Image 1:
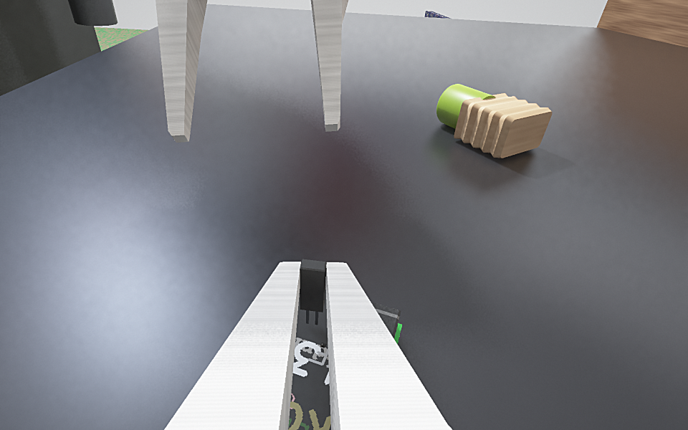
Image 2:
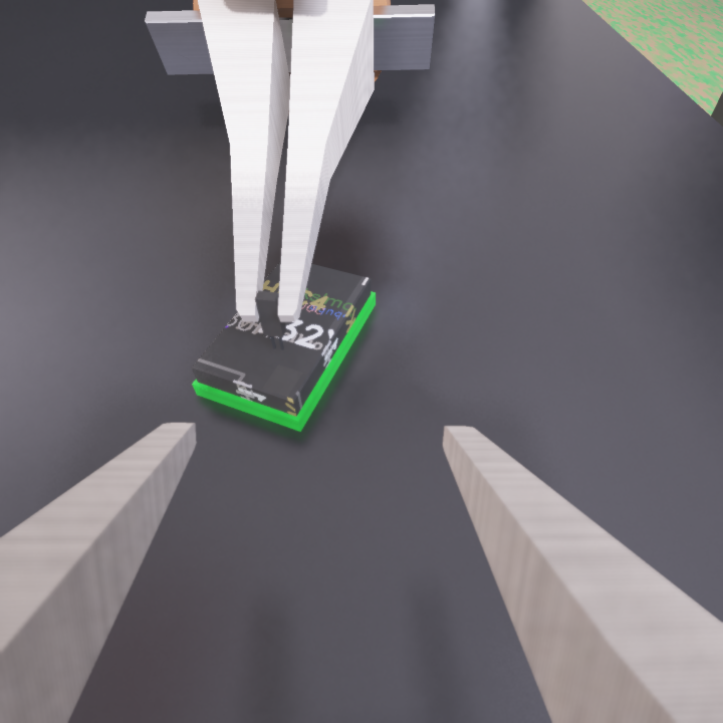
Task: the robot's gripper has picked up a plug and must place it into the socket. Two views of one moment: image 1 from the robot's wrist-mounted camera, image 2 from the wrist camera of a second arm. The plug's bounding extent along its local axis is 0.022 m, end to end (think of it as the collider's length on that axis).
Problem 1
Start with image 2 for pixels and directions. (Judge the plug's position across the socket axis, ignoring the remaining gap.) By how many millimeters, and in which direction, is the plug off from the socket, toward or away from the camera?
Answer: 7.6 mm toward the camera

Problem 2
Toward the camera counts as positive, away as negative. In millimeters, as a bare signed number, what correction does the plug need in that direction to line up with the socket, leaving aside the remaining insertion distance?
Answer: -7.6

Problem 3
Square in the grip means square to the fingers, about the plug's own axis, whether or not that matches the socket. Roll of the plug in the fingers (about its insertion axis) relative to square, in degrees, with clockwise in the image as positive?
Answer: 8.7°

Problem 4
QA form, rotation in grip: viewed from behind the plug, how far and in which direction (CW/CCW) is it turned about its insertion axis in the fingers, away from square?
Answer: 8.7° CW

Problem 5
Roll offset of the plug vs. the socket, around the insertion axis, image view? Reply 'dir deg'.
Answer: ccw 13.0

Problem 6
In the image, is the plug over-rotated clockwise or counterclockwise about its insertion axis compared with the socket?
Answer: counterclockwise

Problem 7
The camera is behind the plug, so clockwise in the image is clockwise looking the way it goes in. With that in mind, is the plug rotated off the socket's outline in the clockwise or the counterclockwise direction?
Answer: It's rotated off in the counterclockwise direction.

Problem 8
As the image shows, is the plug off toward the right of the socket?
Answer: Yes

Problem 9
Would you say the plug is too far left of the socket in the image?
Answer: No
